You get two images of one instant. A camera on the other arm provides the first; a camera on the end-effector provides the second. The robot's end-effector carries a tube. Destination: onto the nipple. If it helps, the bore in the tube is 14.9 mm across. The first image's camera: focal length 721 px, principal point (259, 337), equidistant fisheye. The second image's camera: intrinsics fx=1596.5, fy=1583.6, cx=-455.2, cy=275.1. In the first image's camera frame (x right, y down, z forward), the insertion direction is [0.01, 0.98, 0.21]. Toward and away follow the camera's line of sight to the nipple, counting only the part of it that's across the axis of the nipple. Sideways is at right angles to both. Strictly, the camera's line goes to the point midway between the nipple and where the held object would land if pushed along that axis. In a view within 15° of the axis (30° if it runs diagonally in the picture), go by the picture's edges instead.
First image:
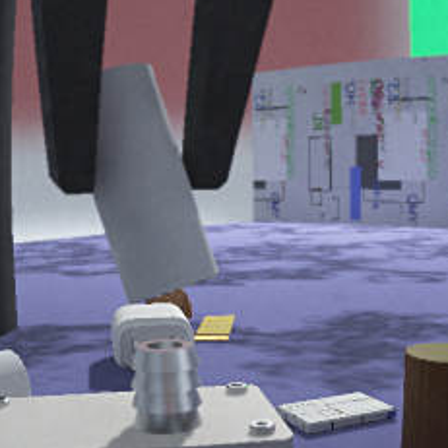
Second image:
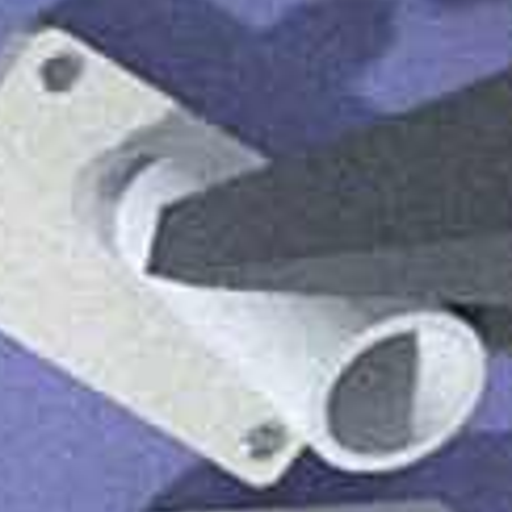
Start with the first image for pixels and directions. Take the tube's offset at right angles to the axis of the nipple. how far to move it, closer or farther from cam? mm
farther, 1.9 mm
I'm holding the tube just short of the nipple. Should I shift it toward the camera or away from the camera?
I should shift it away from the camera.
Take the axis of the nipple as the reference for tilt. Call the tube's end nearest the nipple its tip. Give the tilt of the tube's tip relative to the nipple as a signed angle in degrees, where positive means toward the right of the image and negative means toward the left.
+16.9°
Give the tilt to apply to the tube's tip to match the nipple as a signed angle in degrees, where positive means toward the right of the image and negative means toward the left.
-16.9°
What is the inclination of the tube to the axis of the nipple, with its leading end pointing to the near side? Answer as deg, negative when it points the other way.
5.4
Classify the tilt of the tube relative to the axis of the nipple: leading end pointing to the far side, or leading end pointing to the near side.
near side
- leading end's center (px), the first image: (174, 289)
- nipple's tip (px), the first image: (164, 345)
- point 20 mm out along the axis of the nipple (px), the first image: (161, 244)
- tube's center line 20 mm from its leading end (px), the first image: (141, 191)
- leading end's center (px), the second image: (185, 213)
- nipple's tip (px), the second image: (159, 218)
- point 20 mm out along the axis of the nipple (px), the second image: (214, 250)
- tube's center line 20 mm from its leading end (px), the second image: (272, 288)
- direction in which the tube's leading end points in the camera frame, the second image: [-0.13, -0.45, 0.88]
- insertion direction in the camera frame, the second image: [0.05, -0.23, 0.97]
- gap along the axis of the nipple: 11.4 mm
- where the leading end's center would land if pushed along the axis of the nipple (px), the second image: (156, 197)
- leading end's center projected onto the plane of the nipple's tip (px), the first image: (176, 346)
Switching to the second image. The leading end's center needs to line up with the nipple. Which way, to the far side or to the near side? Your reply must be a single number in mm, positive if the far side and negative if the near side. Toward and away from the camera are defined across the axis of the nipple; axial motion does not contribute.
2.0
